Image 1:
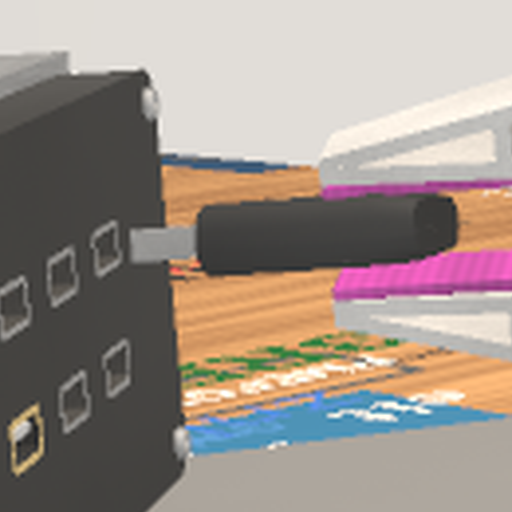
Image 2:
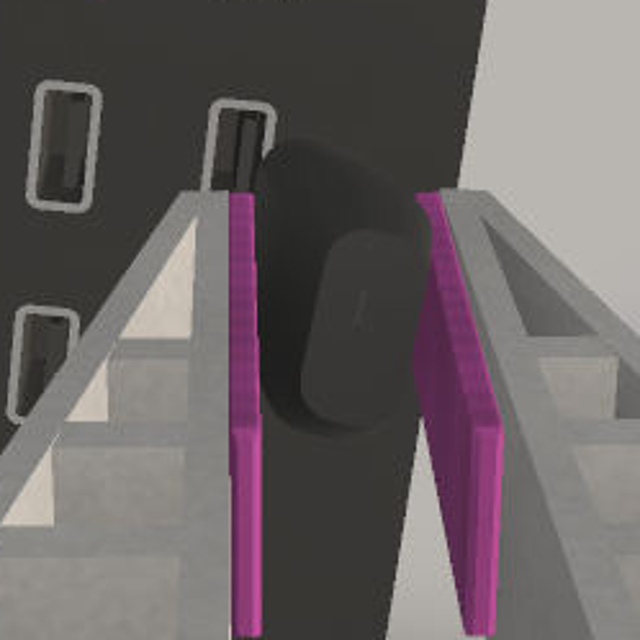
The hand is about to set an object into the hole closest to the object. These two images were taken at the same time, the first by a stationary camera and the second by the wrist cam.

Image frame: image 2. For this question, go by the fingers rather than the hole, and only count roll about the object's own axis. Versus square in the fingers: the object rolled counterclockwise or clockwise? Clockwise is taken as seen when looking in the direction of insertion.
clockwise
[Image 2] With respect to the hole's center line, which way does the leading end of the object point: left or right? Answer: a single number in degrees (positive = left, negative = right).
+6
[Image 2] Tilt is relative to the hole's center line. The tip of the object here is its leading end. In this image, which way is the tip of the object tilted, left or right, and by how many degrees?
Left, 6 degrees
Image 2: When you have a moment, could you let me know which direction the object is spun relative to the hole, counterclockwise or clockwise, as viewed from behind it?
Clockwise
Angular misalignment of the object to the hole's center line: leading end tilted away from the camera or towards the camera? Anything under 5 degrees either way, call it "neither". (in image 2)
away
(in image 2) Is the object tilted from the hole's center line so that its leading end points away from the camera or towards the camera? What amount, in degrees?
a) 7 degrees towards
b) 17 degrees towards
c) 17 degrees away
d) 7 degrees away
c
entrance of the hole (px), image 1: (62,276)
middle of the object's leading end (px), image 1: (152,244)
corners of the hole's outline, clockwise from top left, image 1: (49,266), (71,252), (75,286), (52,301)
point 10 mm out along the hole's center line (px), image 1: (130,273)
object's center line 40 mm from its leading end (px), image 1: (405,226)
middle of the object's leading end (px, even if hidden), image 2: (280,222)
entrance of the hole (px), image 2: (236,164)
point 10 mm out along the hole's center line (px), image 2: (238,207)
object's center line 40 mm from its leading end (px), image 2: (352,312)
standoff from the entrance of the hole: 13.7 mm
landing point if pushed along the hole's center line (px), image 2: (275,162)
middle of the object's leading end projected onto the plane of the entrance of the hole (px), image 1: (58,250)
